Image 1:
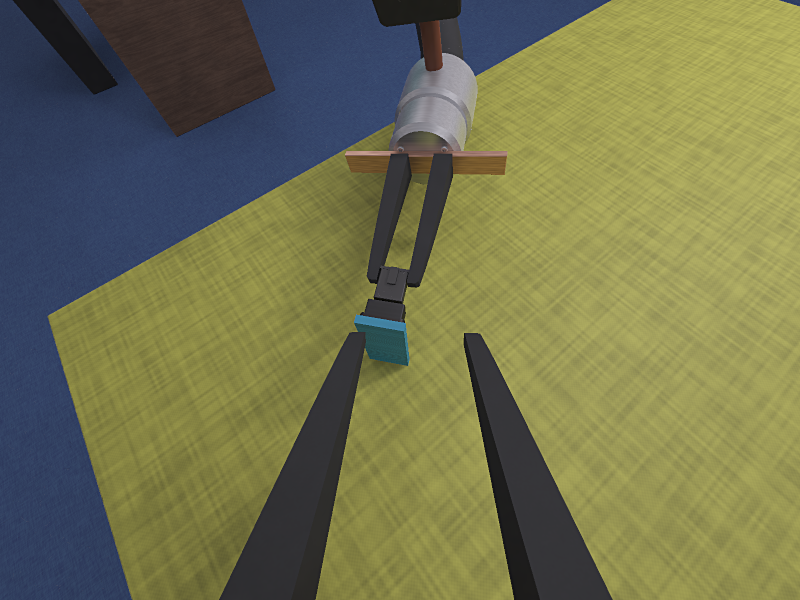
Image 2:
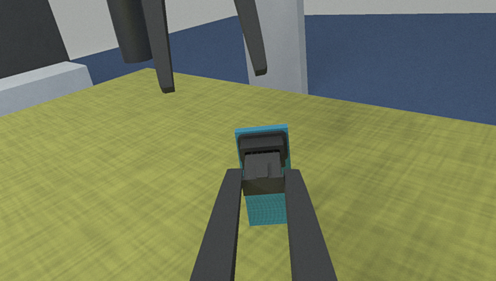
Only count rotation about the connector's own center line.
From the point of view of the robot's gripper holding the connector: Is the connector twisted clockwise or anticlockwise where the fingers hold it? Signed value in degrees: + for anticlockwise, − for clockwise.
6.3
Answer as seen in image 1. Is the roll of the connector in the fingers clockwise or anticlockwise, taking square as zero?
clockwise
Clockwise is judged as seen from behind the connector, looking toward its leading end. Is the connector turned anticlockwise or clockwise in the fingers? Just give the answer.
anticlockwise
